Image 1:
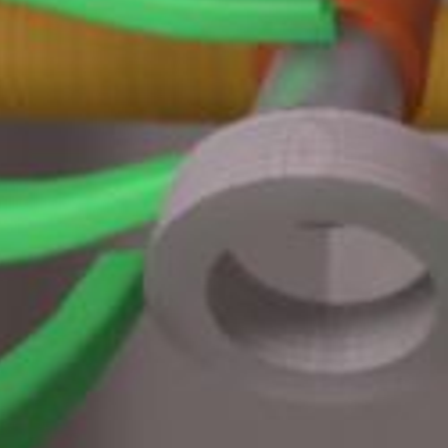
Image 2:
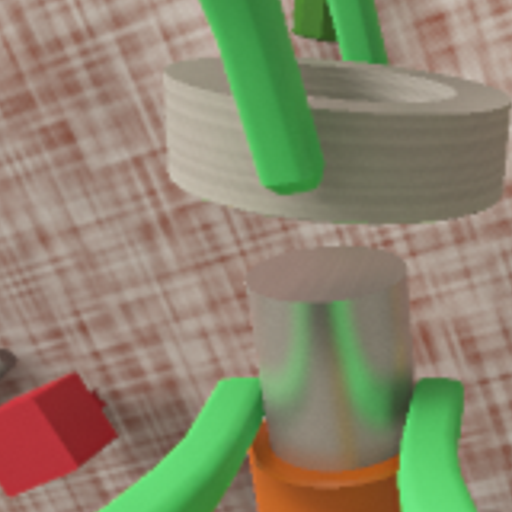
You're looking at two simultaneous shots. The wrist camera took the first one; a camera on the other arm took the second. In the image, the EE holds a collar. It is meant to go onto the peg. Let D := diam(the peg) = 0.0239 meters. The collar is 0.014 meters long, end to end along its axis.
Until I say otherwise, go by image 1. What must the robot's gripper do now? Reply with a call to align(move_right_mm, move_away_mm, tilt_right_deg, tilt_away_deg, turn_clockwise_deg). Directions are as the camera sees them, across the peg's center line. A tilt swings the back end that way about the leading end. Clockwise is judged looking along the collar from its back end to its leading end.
align(-5.0, -1.1, -5, -5, 0)

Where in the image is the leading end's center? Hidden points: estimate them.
(332, 233)

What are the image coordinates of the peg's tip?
(314, 169)

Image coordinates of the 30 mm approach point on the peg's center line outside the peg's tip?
(279, 295)

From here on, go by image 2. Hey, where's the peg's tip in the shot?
(327, 271)

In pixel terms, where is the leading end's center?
(342, 179)

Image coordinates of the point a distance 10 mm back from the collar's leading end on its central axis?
(343, 110)

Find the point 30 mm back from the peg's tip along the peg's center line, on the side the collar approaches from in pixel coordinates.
(304, 65)

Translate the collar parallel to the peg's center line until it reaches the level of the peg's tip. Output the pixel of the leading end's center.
(350, 261)

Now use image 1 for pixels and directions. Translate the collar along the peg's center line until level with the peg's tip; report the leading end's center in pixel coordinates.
(344, 182)

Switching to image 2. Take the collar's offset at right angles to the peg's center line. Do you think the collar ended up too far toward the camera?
No

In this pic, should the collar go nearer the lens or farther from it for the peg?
Nearer
